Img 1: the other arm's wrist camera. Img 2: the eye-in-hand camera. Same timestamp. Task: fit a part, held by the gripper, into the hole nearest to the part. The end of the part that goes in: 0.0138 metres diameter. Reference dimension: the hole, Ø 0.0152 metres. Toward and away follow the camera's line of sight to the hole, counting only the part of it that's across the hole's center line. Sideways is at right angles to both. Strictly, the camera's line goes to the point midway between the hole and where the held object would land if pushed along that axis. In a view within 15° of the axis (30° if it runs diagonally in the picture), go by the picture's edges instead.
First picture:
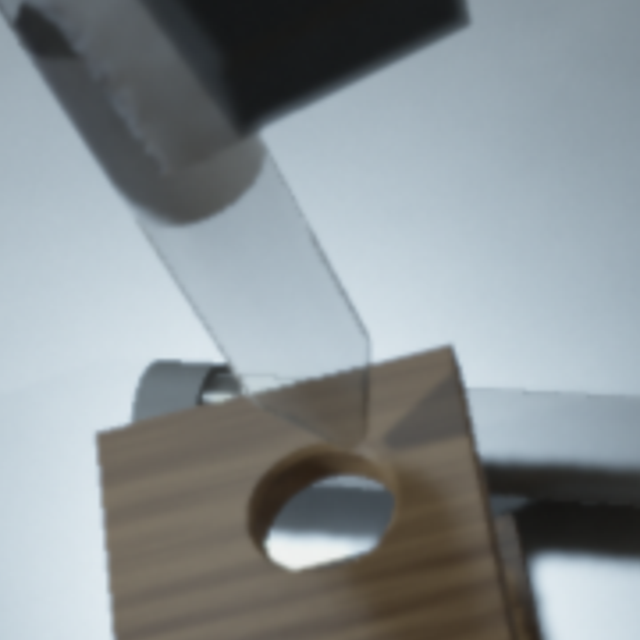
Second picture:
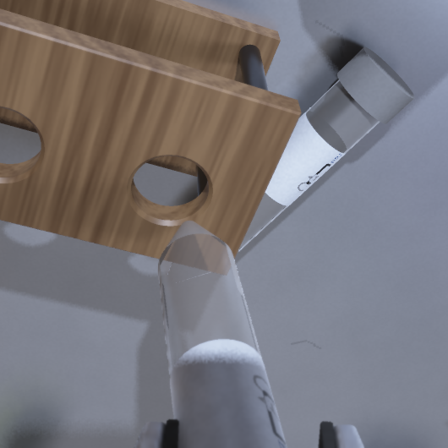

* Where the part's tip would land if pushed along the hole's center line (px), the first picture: (360, 454)
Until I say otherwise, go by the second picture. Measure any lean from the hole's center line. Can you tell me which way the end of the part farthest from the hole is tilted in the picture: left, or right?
Right
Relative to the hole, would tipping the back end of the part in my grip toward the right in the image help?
No
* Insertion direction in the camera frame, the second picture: [-0.05, -0.49, 0.87]
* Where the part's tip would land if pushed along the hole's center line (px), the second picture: (188, 217)
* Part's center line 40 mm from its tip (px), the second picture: (218, 380)
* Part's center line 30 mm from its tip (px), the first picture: (236, 242)
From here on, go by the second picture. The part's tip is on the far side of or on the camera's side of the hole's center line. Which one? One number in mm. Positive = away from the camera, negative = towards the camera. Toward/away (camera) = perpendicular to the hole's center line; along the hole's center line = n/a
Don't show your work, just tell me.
6.2
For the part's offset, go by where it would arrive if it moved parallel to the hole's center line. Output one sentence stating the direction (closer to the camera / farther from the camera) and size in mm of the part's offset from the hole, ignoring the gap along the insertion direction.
The part is 6.2 mm farther from the camera.
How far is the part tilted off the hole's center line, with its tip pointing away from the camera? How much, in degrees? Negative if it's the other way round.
4
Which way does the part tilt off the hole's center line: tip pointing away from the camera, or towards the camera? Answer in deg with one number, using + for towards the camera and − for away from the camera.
-4
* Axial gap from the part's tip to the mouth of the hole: 3.4 mm
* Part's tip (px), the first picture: (351, 436)
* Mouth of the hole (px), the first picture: (323, 505)
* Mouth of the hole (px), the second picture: (170, 191)
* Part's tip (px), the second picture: (188, 227)
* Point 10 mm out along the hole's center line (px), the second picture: (168, 222)
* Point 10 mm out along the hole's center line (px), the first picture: (296, 452)
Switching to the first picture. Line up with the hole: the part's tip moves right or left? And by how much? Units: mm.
Left, 5.9 mm
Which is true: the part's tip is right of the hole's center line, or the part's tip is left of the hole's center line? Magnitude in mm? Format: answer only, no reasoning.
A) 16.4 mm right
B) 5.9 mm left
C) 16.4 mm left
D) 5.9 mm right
D
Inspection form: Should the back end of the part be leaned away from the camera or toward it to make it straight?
The back end should be leaned 6° toward the camera.
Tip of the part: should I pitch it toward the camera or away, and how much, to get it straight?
Away, 6°
